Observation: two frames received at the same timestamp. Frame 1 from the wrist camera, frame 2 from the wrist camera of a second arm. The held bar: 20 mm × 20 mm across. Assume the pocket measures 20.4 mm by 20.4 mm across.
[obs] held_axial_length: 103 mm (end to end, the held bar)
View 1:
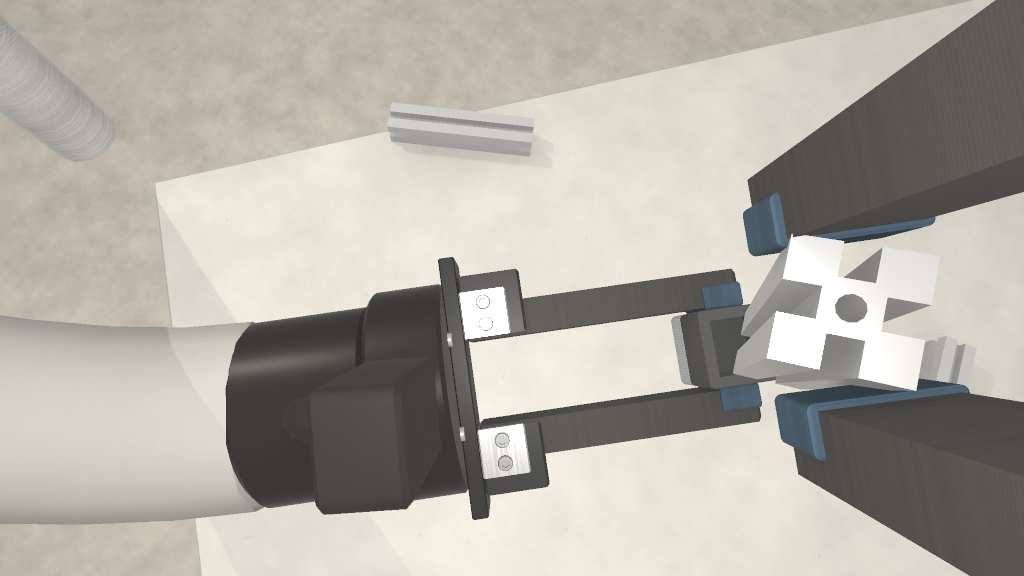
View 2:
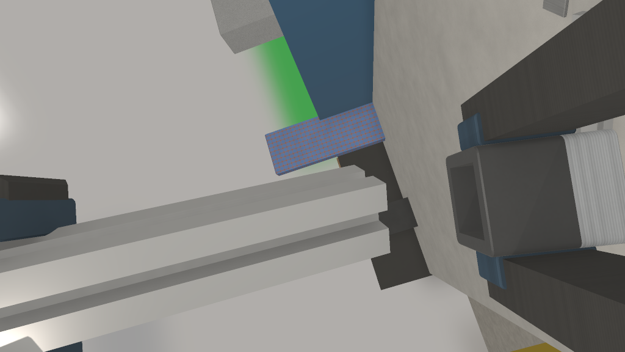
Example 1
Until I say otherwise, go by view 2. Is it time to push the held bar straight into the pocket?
Not yet. Tilt the held bar's back end 7 degrees up in the image and 18 degrees away from the camera, pivoting on its tip. Turn it 22 degrees counterclockwise, as seen from its back end. Move the held bar 1.6 mm down in the image and 2.2 mm away from the camera. Then guide it straight in.

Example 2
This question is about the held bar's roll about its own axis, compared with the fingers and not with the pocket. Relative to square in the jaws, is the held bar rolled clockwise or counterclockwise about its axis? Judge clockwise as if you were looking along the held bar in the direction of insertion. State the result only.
clockwise
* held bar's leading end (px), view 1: (772, 350)
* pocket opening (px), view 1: (742, 344)
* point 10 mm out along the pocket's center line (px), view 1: (754, 344)
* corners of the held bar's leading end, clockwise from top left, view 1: (745, 312), (813, 326), (800, 389), (732, 373)
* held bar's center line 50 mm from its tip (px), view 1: (796, 337)
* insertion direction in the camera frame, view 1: [-0.03, 0.11, 0.99]
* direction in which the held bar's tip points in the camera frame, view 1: [0.30, 0.16, 0.94]
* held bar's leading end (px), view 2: (371, 206)
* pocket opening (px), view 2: (465, 200)
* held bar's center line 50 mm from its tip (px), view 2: (191, 250)
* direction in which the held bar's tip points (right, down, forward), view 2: [0.95, -0.20, 0.25]
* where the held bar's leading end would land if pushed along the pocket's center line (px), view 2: (467, 194)
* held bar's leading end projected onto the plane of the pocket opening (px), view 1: (737, 350)
